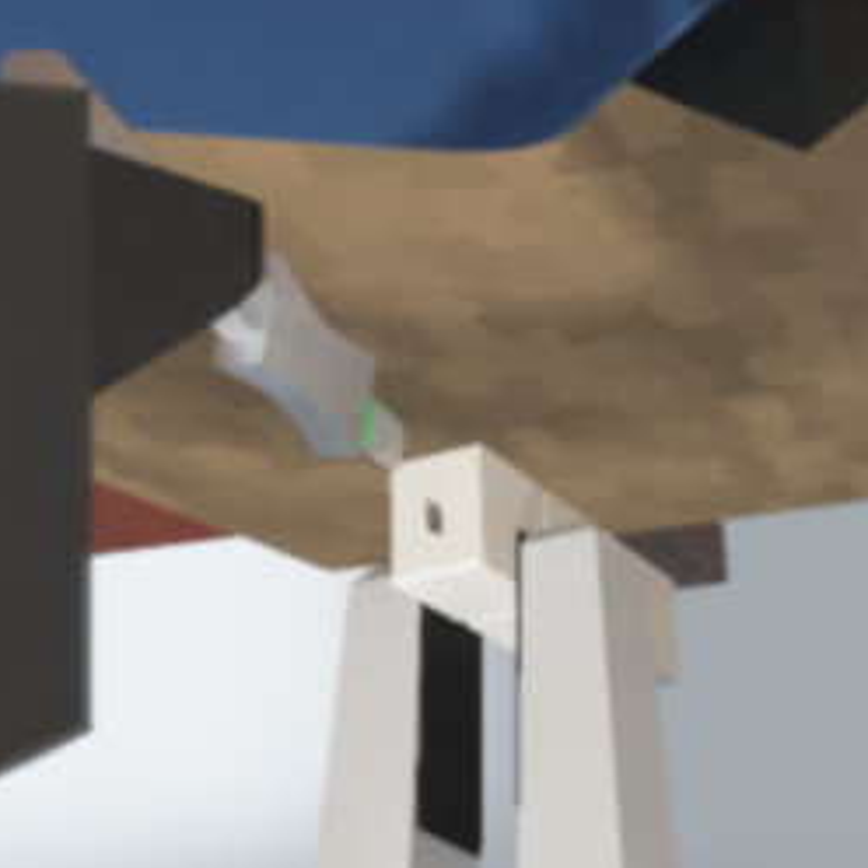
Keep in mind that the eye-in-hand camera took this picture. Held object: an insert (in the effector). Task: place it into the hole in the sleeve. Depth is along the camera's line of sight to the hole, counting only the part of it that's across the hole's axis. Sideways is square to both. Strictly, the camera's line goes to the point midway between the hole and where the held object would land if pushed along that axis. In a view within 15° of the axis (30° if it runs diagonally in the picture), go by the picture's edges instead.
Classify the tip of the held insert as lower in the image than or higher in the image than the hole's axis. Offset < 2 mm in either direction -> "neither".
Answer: higher
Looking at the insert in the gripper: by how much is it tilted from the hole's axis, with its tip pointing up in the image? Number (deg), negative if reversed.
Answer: -5
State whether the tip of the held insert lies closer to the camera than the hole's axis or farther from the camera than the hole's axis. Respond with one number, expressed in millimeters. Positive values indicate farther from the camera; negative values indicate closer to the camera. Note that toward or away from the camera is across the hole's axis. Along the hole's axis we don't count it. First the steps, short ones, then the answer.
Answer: Tip at [397, 454], hole at [433, 512]
Gap along the axis ≈ 3.9 mm
Pushed straight in, it lands at [419, 468]
Its miss has a component of 37.3 px farther from the camera
Scale that way ≈ 9.82 px/mm
Offset = 37.3 / 9.82 = 3.8 mm
Answer: +3.8
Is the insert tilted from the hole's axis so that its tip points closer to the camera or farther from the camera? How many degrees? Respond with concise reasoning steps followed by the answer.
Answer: Tip at [397, 454]
30 mm back along its center line: [258, 320]
If it were straight, that would be at [197, 323]
The difference has a component of 43.2 px closer to the camera
At about 11.07 px/mm, that's 43.2 / 11.07 = 3.9 mm
Its rear end leans asin(3.9 / 30) = 7° that way, so its tip points farther from the camera
Answer: farther, 7°
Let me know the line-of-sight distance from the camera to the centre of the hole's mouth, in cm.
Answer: 20.1 cm
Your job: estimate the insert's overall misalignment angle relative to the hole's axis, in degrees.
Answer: 9°
